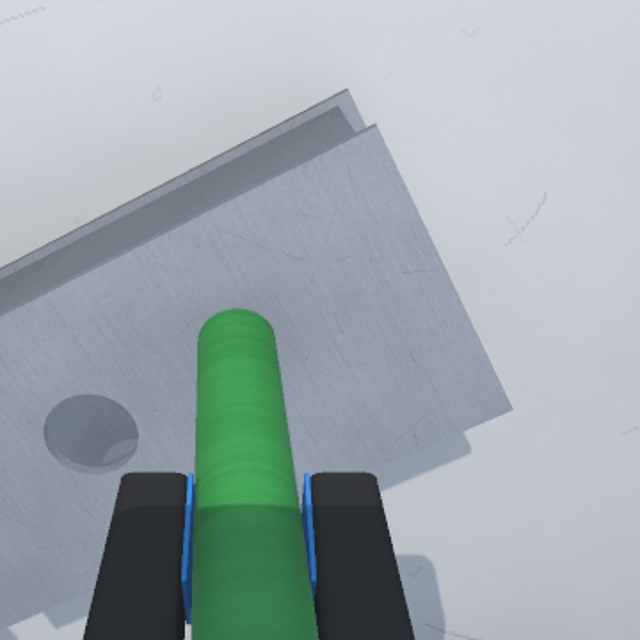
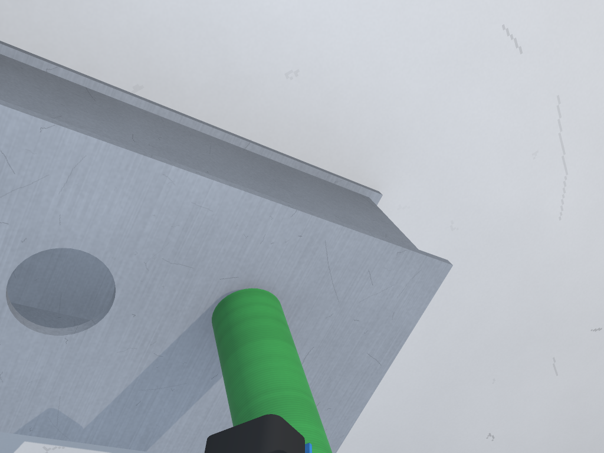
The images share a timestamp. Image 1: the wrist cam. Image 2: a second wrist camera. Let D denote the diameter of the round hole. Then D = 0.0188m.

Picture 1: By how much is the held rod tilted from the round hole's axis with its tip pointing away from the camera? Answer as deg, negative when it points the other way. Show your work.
Tip at (236, 341)
50 mm back along its center line: (250, 571)
If it were straight, that would be at (230, 539)
The difference has a component of 29.5 px further from the camera
At about 6.5 px/mm, that's 29.5 / 6.5 = 4.5 mm
Its back end leans asin(4.5 / 50) = 5° that way, so its tip points nearer to the camera
So: -5
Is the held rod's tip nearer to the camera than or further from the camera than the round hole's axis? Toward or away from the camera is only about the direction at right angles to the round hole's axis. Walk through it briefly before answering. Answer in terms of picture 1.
Picture 1: tip at (236, 341), round hole at (91, 435)
Picture 2: tip at (247, 316), round hole at (62, 293)
Let g be the gap along the axis, d the offset away from picture 1's camera, and s the offset to the right in picture 1
s ≈ 23.8 mm
In picture 1 it looks -23.1 mm out along the axis: 0.6 g + 0.79 d - 0.1 s = -23.1
In picture 2 it looks 35.4 mm across the axis (right is positive): -0.85 d + 0.52 s = 35.4
Solving: g = 1.1 mm, d = -27.1 mm
So: nearer
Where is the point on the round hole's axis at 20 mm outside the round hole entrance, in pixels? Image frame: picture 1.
(67, 505)
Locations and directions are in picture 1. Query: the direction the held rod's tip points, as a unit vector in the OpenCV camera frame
[-0.05, -0.42, 0.91]
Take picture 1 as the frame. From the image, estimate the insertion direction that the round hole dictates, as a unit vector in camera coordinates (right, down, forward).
[0.00, -0.32, 0.95]
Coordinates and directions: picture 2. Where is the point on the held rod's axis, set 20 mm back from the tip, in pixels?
(267, 389)
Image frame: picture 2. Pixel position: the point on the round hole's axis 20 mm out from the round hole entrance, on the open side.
(61, 361)
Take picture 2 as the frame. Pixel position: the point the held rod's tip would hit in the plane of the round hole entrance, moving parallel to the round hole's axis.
(246, 313)
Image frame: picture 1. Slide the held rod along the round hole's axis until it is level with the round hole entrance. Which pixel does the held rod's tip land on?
(236, 339)
